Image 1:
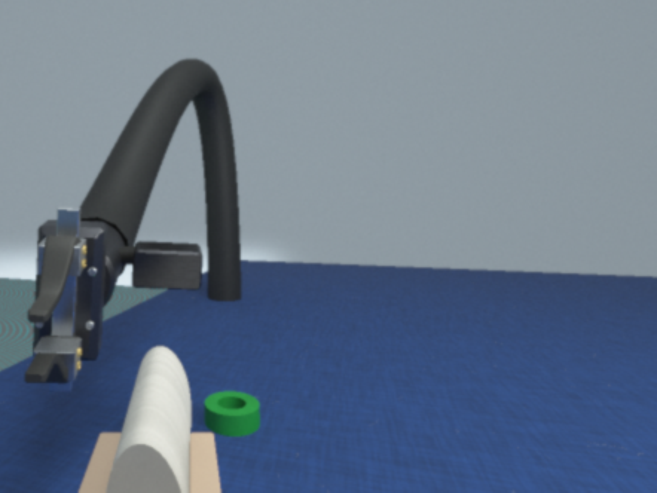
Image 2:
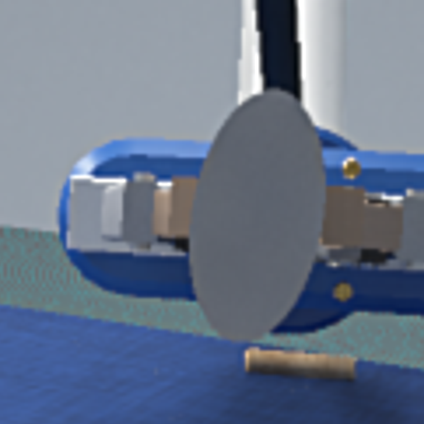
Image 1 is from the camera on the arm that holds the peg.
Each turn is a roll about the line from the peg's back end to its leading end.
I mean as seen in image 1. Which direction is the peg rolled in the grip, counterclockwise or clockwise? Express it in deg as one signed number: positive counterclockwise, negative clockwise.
+6
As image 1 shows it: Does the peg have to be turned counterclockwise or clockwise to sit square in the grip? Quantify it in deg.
6° clockwise
